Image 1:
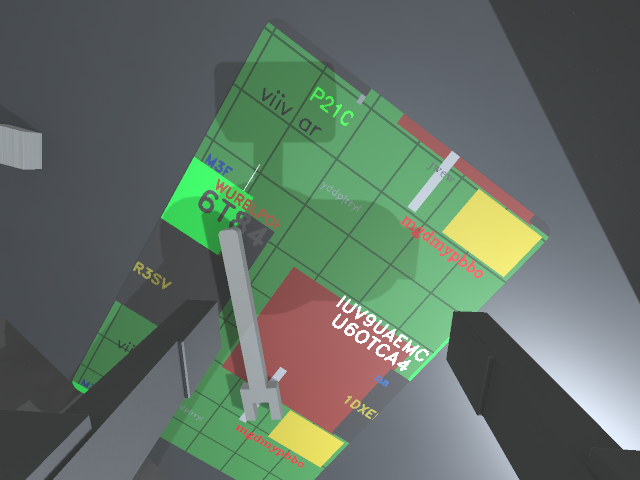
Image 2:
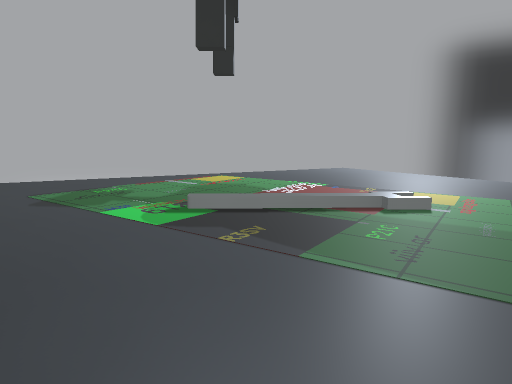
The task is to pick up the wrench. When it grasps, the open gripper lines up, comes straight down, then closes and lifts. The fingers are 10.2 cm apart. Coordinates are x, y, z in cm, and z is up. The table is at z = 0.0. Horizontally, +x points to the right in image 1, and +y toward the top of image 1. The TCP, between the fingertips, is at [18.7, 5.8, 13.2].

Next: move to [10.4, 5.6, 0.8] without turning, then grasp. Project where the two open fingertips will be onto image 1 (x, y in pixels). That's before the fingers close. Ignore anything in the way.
[182, 247] and [297, 251]

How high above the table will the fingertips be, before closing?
0.8 cm

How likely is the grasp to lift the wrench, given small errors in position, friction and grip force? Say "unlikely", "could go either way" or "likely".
could go either way

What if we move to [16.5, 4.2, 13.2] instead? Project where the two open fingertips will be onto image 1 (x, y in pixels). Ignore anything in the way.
[175, 352] and [394, 363]

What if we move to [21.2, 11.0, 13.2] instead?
[267, 211] and [529, 218]

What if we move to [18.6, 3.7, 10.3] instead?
[240, 329] and [422, 338]

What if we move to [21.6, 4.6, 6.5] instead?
[300, 289] and [454, 295]

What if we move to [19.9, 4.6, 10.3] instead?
[262, 316] and [448, 325]

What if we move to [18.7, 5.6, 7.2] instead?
[255, 277] and [414, 283]

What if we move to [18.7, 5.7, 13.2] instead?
[220, 326] and [448, 337]

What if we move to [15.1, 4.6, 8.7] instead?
[192, 300] and [358, 307]
